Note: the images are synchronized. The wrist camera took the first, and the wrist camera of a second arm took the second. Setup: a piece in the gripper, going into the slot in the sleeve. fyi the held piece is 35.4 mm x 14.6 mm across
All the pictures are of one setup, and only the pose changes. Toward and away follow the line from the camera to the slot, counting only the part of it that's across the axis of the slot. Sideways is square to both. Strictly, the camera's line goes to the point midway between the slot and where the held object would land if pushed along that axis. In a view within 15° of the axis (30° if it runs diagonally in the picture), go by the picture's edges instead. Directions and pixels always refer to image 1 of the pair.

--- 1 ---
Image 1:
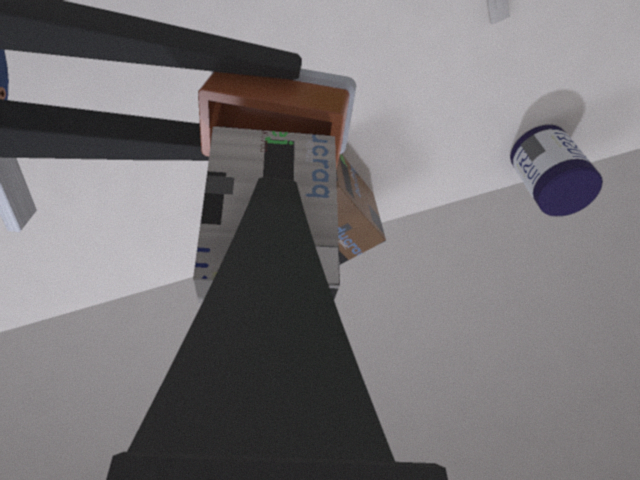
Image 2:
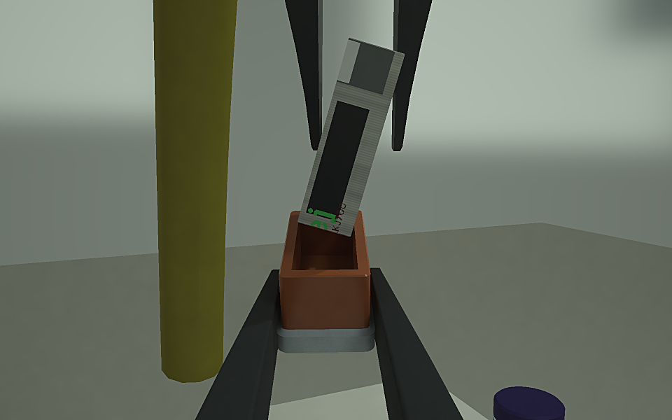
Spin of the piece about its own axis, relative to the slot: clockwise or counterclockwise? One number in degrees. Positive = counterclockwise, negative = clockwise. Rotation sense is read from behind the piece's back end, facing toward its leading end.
-2.4
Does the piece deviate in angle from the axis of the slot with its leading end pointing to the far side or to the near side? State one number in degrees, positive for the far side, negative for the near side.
-12.6
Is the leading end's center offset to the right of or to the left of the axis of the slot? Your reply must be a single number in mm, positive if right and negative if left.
+2.8
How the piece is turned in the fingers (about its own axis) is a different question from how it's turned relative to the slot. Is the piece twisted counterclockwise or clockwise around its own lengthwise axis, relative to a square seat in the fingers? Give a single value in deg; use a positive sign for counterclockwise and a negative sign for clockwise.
+1.7
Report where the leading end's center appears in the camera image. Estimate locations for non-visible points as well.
(273, 147)
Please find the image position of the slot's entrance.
(268, 136)
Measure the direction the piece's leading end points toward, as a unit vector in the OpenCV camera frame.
[-0.01, -0.86, 0.51]

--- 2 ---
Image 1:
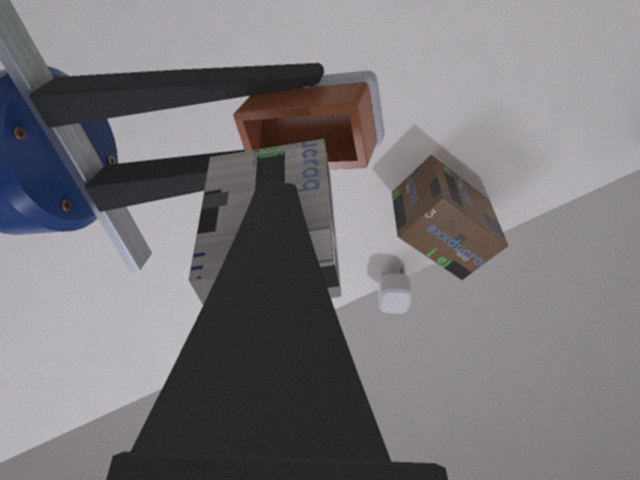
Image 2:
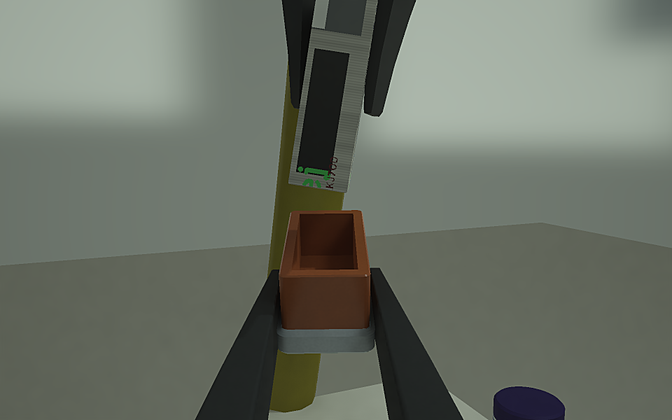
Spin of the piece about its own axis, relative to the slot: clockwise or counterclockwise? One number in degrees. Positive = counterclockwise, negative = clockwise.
-3.9
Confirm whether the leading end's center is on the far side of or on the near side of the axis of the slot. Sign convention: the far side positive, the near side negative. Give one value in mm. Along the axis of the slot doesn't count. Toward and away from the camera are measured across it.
+1.8
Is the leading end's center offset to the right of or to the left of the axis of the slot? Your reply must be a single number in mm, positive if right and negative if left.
-2.9
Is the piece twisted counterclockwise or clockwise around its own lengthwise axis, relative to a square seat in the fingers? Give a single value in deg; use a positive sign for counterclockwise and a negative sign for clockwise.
+17.8
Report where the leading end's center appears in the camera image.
(271, 166)
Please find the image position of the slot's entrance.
(299, 140)
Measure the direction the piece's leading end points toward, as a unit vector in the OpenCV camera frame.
[-0.04, -0.73, 0.68]

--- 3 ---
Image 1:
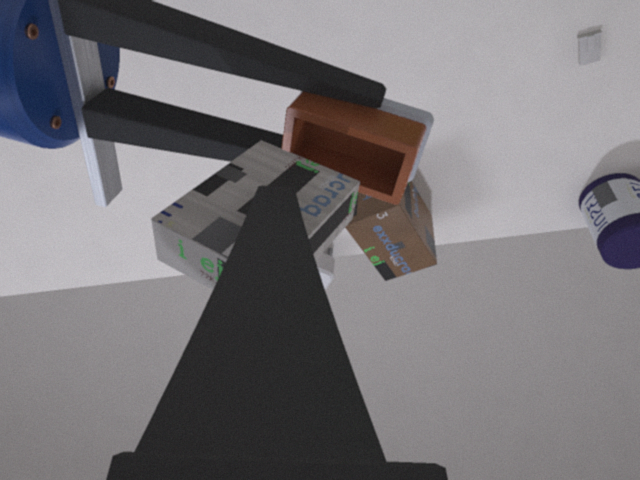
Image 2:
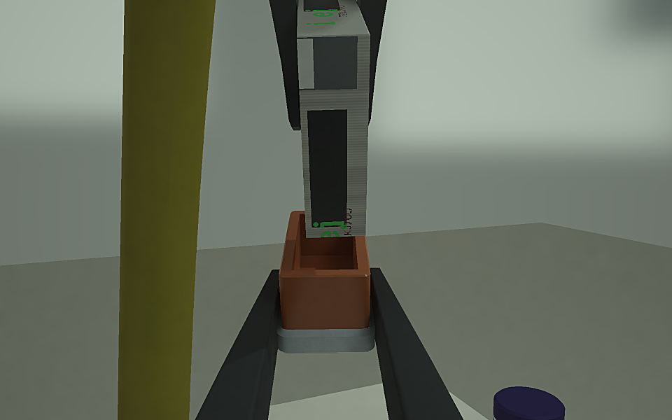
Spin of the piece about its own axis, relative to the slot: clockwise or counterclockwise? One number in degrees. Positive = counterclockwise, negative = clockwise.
+2.8
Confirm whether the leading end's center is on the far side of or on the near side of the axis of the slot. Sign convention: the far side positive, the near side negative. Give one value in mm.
+4.3
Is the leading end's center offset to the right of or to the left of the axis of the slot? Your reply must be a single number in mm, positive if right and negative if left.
-6.3
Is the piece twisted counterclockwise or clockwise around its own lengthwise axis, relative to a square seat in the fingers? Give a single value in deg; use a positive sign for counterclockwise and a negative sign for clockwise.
+2.4
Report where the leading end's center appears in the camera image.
(306, 179)
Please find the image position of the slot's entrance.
(344, 157)
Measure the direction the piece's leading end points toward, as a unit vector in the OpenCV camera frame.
[0.49, -0.54, 0.68]

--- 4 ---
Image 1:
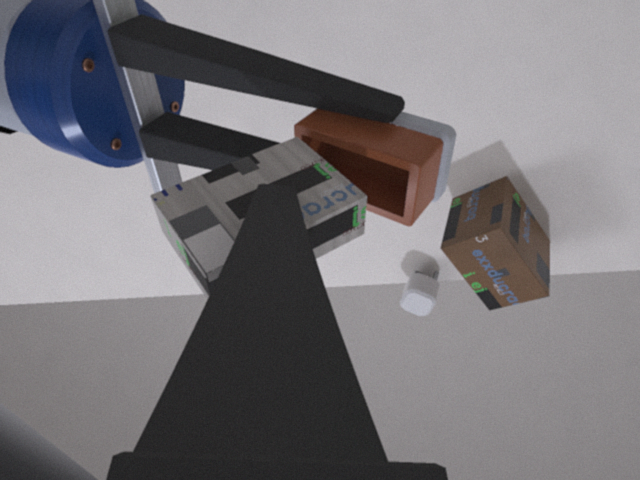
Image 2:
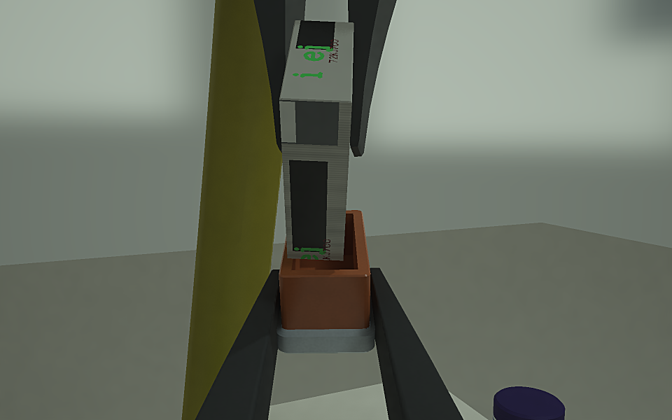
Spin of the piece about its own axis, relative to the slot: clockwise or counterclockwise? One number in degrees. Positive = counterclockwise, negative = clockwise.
-2.0
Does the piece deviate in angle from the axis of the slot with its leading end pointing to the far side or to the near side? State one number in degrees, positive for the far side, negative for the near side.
-14.9
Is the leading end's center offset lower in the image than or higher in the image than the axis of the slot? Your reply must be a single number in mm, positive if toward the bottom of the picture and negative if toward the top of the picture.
-2.8
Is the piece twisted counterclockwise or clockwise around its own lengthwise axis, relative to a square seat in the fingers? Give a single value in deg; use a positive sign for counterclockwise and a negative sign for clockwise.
+3.8
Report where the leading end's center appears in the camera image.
(330, 183)
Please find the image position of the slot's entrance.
(351, 175)
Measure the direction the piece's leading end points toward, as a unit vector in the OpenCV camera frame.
[0.82, -0.42, 0.39]

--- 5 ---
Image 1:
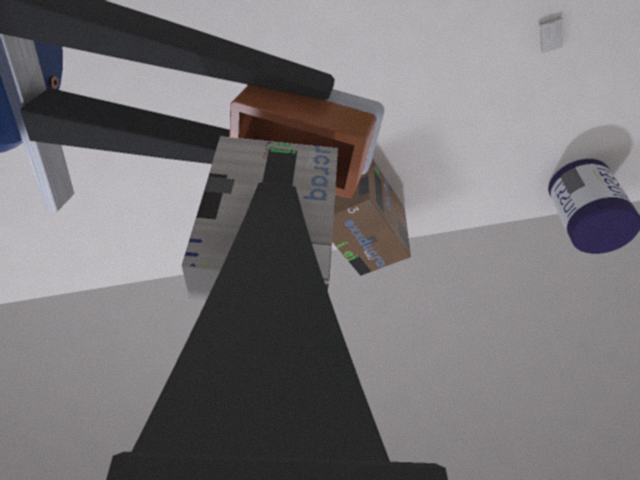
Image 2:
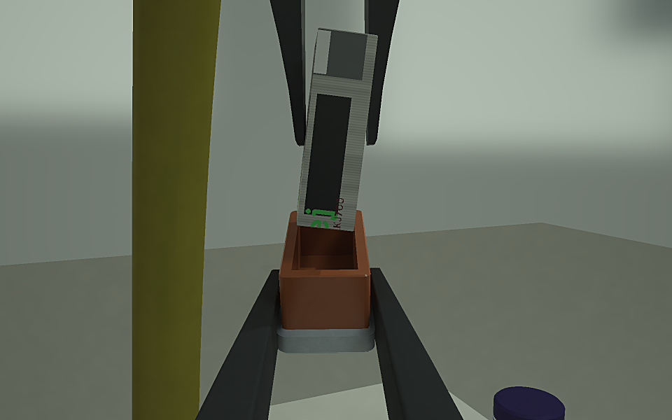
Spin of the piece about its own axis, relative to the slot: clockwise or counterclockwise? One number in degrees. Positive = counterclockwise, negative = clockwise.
+2.8
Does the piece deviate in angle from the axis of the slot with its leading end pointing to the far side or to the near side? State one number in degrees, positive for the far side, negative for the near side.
-1.7
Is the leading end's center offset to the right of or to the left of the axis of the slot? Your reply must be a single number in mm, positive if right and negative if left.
-2.3
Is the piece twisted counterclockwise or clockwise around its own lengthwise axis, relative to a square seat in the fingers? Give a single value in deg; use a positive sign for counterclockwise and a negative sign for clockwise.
+3.7
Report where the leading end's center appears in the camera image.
(278, 160)
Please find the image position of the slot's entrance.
(293, 151)
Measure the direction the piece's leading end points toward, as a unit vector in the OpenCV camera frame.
[0.06, -0.77, 0.63]
